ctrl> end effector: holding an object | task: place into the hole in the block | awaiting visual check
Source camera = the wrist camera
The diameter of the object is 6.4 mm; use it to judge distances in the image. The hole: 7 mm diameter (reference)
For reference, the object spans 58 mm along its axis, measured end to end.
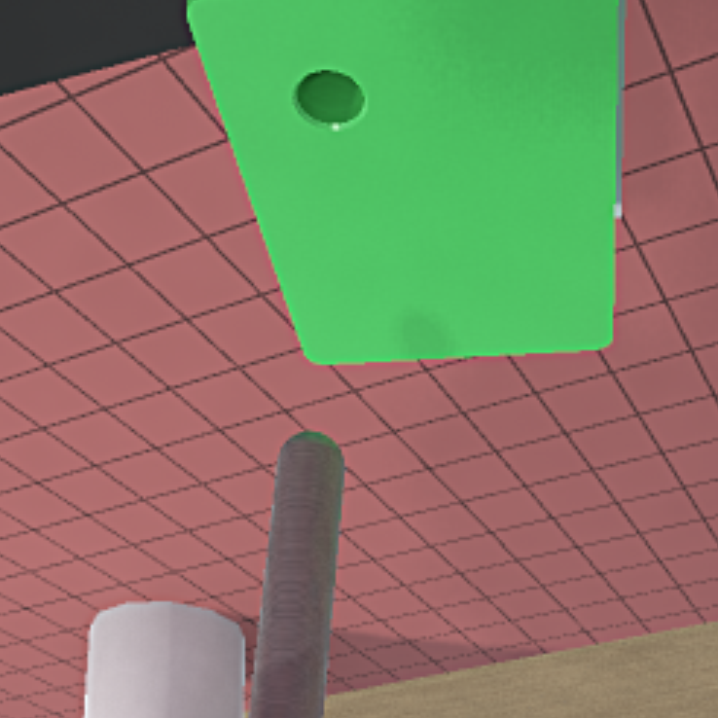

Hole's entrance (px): (330, 101)
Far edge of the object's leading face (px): (313, 448)
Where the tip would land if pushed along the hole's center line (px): (321, 87)
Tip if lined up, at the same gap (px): (324, 449)
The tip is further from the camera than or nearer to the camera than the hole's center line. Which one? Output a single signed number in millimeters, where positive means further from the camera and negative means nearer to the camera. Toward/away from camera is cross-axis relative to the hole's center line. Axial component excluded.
-1.7
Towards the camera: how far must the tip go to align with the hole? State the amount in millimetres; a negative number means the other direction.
-1.7
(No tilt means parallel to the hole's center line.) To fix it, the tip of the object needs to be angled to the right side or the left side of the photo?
It needs to be angled to the left side.
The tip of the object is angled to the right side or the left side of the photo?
It is angled to the right side.
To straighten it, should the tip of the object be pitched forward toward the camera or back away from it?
The tip should be pitched forward toward the camera.
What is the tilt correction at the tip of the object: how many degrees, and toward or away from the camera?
6° toward the camera
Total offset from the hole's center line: 2.0 mm
